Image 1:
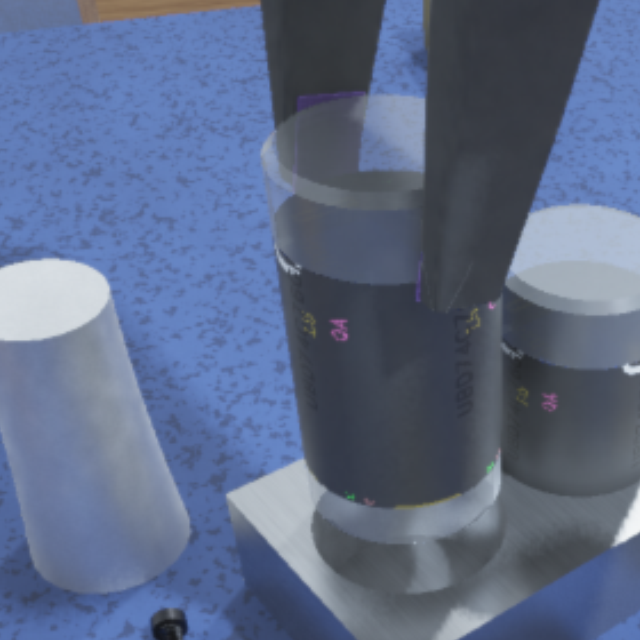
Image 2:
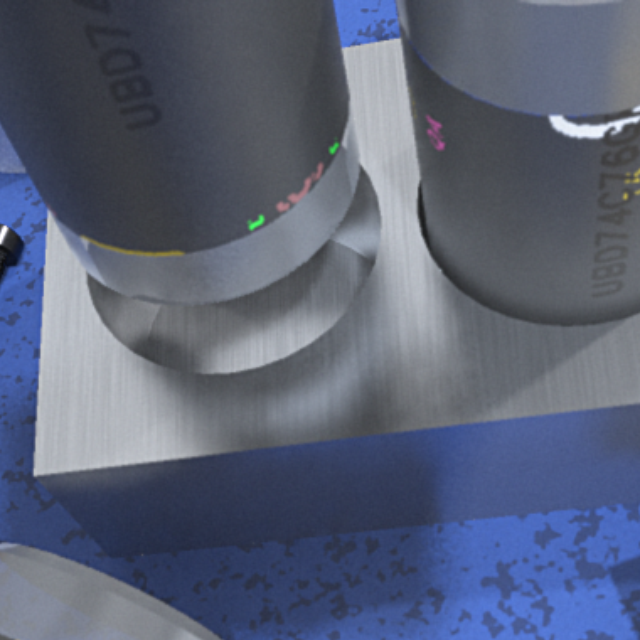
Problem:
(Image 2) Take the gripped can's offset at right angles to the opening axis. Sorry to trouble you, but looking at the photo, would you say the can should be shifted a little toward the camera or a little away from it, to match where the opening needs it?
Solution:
toward
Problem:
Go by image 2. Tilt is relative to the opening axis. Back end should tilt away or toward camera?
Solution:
toward
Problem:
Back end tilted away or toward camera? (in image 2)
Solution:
away
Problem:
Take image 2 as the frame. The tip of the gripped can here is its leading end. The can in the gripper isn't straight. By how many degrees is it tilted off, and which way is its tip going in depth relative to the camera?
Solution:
2°, tip toward the camera
